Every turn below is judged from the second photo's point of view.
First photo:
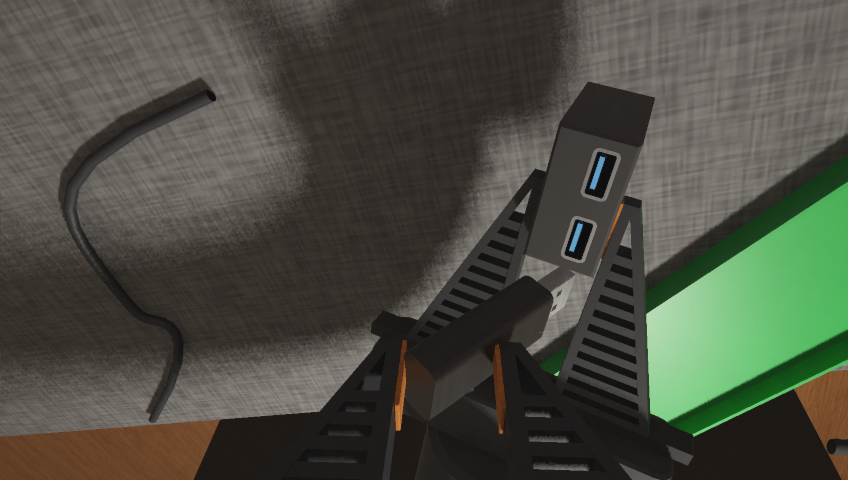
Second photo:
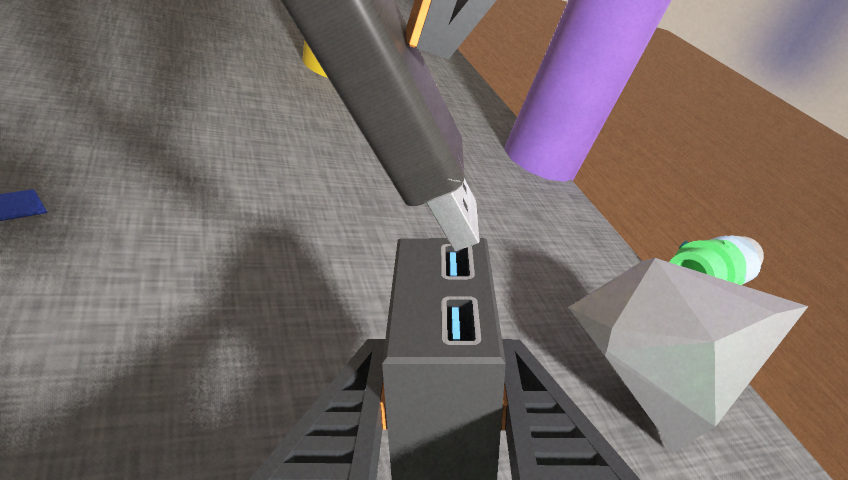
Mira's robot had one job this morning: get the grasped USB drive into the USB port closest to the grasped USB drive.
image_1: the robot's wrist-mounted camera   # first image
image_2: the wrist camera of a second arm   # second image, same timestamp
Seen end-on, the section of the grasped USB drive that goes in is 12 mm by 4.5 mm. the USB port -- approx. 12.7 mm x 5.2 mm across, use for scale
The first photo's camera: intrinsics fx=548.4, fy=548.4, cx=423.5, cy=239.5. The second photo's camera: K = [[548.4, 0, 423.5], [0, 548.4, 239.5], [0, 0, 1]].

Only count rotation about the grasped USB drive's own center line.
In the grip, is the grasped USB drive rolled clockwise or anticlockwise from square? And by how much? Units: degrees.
clockwise, 8°
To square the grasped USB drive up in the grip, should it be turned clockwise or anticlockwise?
anticlockwise
